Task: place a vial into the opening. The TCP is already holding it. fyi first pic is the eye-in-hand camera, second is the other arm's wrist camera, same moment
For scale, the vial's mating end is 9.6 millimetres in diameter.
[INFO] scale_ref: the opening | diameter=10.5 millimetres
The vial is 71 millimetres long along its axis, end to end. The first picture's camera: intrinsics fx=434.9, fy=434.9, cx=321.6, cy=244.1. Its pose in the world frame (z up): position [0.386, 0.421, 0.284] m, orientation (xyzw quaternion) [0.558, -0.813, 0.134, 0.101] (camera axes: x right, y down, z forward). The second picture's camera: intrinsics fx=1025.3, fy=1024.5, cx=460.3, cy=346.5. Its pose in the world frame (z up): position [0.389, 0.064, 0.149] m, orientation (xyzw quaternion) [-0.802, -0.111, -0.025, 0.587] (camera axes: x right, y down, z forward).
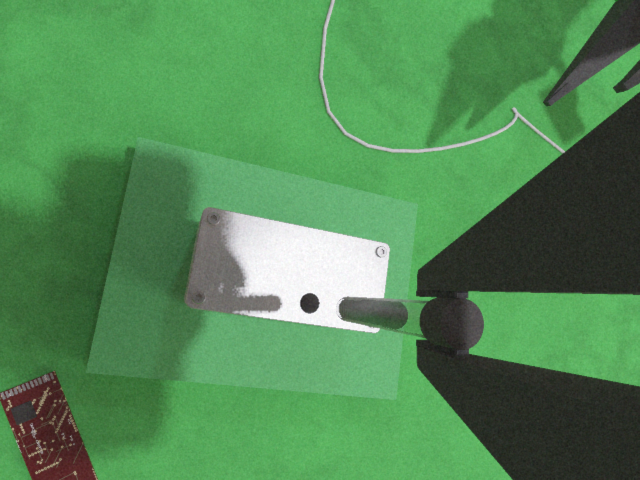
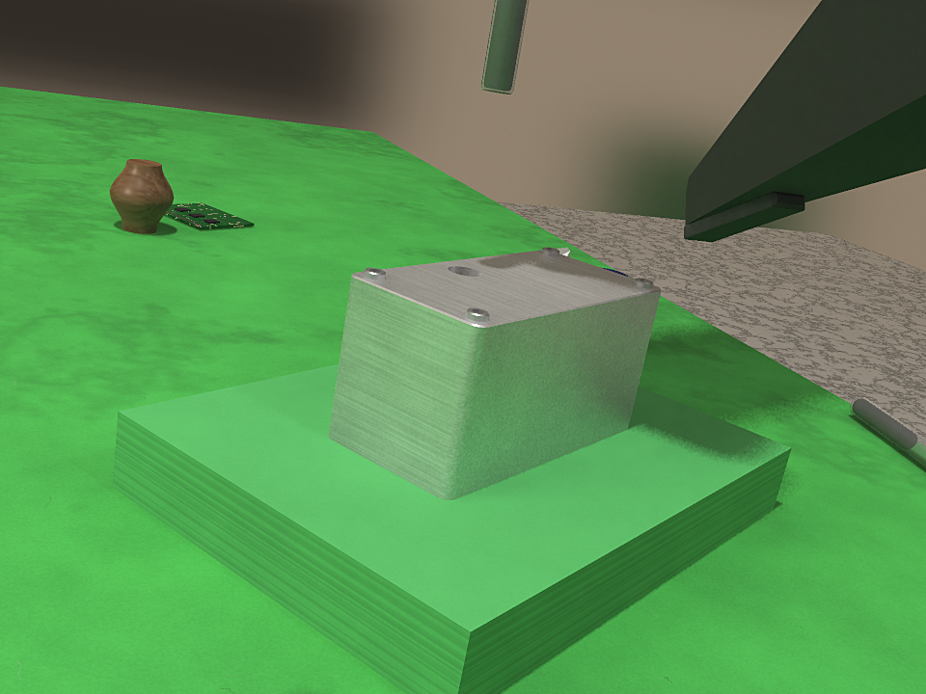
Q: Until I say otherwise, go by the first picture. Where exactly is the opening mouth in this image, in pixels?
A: (309,303)

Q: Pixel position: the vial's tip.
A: (346,308)

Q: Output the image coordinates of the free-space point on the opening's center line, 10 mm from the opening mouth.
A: (315,303)

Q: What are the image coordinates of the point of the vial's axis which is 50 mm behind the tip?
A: (414,317)

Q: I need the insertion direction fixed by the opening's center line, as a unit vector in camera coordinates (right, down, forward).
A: [-0.31, 0.11, 0.94]

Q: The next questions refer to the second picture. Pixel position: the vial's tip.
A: (496,91)

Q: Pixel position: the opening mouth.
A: (465,271)

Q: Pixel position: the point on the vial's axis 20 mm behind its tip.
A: (508,19)

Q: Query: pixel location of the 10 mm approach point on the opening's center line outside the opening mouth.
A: (470,239)

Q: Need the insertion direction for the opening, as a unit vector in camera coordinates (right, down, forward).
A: [-0.17, 0.94, 0.31]

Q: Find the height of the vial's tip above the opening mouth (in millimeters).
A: 53.6 mm

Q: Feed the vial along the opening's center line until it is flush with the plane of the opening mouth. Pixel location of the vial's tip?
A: (464,269)

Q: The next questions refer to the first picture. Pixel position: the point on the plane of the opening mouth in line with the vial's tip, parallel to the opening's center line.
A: (307,305)

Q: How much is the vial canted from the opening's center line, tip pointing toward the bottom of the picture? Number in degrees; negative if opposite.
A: -1

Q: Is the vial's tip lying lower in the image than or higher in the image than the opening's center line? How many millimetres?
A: lower, 1.0 mm

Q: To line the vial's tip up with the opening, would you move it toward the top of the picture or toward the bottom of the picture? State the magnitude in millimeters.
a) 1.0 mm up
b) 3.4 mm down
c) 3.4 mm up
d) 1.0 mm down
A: a

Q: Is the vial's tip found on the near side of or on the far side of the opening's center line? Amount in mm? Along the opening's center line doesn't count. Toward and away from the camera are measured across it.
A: near side, 1.3 mm

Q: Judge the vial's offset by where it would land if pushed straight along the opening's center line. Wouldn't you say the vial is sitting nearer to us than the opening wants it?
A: Yes
